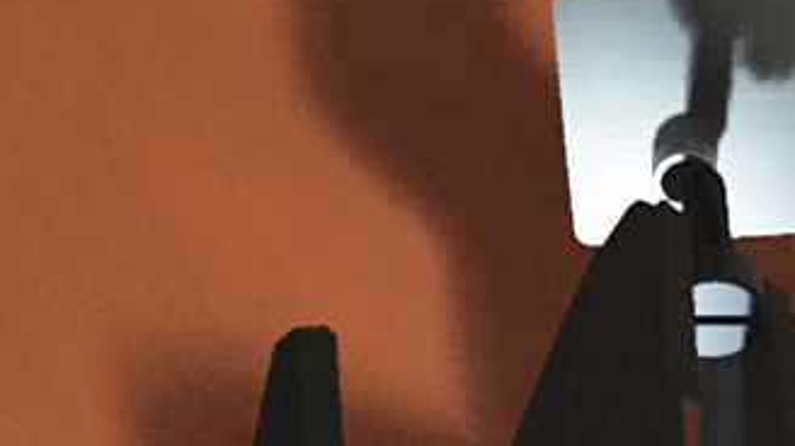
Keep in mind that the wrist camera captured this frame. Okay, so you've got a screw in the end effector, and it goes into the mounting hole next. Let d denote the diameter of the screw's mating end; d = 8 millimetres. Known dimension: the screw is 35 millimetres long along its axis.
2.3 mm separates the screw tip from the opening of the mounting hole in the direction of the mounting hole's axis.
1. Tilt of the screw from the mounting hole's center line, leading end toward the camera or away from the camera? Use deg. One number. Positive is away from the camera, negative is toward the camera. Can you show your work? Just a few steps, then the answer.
If it were straight, the screw would be seen about 30° from end-on
It's seen about 32° from end-on
Its back end leans 32 - 30 = 2° away from the camera, so its leading end points toward the camera
Answer: -2

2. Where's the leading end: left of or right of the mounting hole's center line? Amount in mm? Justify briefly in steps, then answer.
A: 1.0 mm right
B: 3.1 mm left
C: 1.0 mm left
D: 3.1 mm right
Leading end at (703, 185), mounting hole at (685, 182)
Gap along the axis ≈ 2.3 mm
Pushed straight in, it lands at (702, 179)
Its miss has a component of 17.9 px right
Scale that way ≈ 5.76 px/mm
Offset = 17.9 / 5.76 = 3.1 mm
Answer: D

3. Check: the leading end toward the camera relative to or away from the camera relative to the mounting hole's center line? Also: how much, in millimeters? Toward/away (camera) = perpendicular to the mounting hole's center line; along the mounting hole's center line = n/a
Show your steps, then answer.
Leading end at (703, 185), mounting hole at (685, 182)
Gap along the axis ≈ 2.3 mm
Pushed straight in, it lands at (702, 179)
Its miss has a component of 1.7 px toward the camera
Scale that way ≈ 5.02 px/mm
Offset = 1.7 / 5.02 = 0.3 mm
Answer: 0.3 mm toward
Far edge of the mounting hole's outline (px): (687, 204)
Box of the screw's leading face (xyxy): [681, 166, 725, 204]
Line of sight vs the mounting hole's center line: 29 deg
